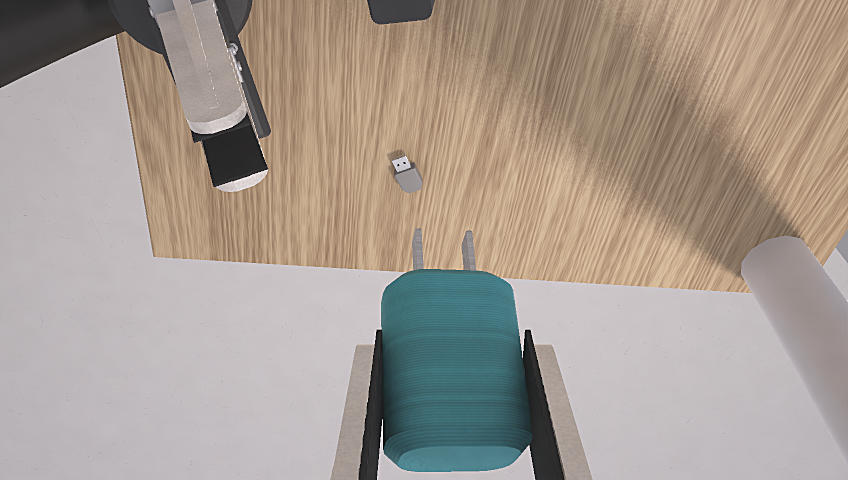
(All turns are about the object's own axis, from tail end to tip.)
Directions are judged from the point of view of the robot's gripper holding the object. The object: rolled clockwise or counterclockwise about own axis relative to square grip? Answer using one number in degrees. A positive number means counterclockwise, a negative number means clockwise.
-9
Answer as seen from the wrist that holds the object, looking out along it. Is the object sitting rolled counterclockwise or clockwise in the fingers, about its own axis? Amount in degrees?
Clockwise, 9°
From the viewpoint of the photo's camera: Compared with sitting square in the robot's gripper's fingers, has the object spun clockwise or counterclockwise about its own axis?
Clockwise
